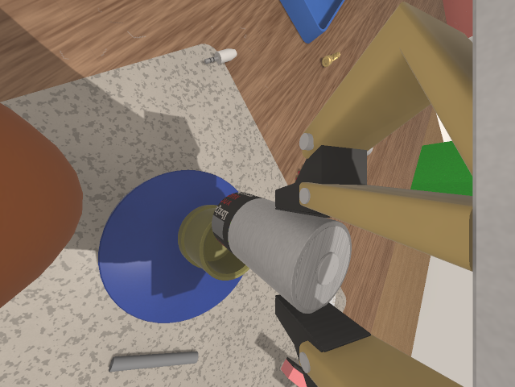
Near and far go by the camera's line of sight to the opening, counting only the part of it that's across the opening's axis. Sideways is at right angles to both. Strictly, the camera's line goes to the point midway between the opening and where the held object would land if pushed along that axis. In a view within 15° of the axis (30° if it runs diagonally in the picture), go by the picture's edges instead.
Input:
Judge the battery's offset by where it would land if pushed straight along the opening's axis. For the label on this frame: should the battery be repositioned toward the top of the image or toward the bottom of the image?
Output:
Bottom
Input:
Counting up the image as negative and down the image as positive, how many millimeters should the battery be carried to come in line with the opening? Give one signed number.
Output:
+15.1 mm
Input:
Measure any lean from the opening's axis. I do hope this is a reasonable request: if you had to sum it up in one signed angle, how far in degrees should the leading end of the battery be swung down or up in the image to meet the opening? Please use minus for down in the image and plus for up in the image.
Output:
-9°
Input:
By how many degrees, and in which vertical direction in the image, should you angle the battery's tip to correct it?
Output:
9° down
